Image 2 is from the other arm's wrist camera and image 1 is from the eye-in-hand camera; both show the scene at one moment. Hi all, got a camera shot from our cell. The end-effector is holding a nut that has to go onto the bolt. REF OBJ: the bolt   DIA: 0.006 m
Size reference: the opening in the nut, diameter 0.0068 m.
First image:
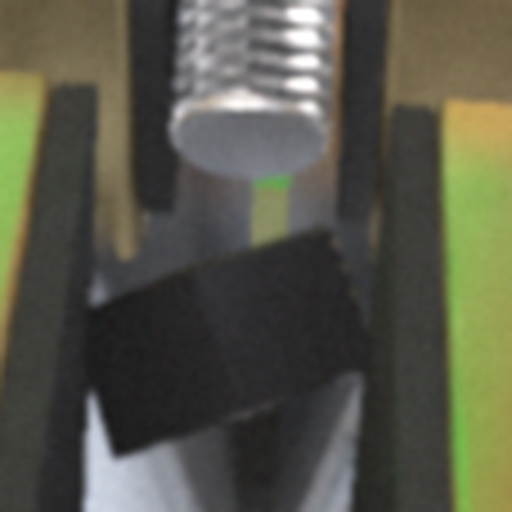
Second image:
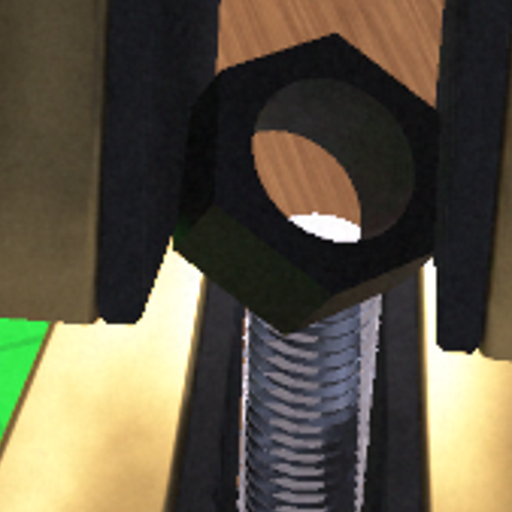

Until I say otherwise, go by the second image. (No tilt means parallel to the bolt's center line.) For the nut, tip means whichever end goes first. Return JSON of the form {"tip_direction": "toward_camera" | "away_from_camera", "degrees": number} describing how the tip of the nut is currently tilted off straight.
{"tip_direction": "away_from_camera", "degrees": 22}

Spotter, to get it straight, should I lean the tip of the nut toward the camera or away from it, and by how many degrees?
Toward the camera, 22°

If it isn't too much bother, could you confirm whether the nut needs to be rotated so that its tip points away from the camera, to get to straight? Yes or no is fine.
No

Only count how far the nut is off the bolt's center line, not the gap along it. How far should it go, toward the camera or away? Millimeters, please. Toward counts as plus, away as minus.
-1.6 mm

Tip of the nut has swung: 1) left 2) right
1

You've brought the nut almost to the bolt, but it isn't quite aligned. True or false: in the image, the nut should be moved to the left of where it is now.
False

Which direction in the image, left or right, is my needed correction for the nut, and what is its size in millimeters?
Right, 1.4 mm
